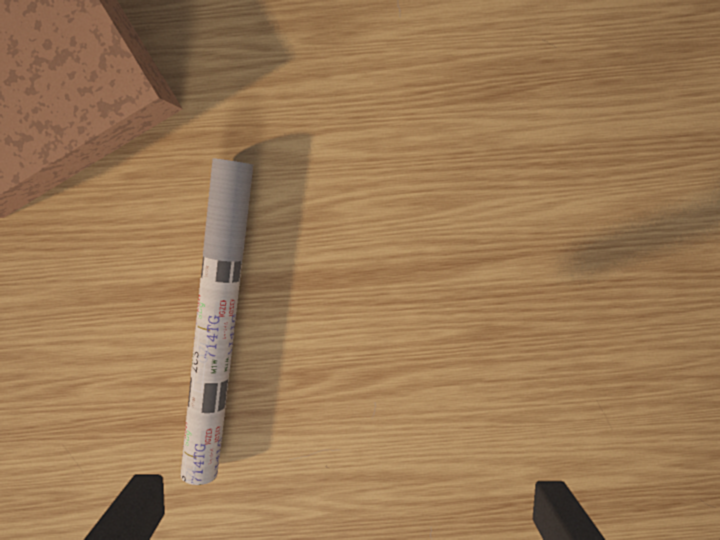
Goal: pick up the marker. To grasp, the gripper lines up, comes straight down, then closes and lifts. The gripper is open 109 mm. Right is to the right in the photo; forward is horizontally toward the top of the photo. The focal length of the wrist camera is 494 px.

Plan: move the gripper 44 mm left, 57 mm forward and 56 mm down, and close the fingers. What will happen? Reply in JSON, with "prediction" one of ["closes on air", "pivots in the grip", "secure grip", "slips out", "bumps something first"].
{"prediction": "closes on air"}
